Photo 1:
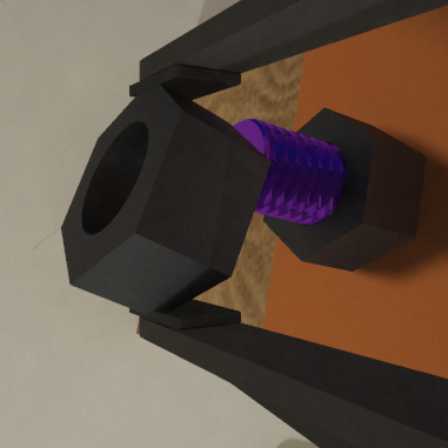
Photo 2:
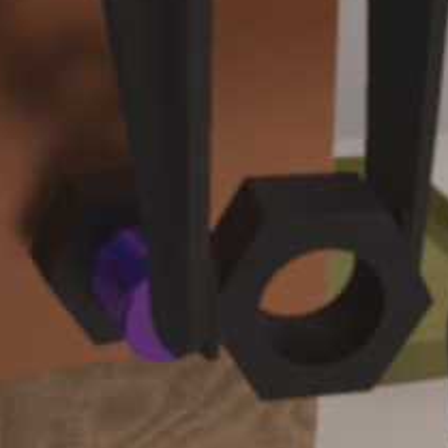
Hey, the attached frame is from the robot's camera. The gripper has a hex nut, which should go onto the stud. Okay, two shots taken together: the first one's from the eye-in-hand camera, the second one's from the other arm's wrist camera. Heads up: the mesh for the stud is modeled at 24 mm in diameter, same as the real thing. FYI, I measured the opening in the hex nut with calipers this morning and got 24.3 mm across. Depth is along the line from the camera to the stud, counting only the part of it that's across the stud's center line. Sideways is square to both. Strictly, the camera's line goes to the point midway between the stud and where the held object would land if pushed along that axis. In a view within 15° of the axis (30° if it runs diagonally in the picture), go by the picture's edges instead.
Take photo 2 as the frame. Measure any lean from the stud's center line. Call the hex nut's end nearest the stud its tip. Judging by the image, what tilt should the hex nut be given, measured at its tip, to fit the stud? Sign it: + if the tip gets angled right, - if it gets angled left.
-10.1°
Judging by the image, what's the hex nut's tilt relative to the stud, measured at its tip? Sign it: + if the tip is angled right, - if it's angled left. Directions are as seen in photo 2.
10.1°
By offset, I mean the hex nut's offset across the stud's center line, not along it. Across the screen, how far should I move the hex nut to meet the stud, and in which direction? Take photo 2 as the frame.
27.1 mm to the left
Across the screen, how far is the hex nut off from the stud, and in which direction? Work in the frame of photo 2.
27.1 mm to the right
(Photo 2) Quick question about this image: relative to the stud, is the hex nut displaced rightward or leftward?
It's displaced rightward.
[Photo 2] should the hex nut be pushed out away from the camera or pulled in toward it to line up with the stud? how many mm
pushed out away from the camera, 3.6 mm
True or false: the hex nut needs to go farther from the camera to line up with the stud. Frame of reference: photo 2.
True
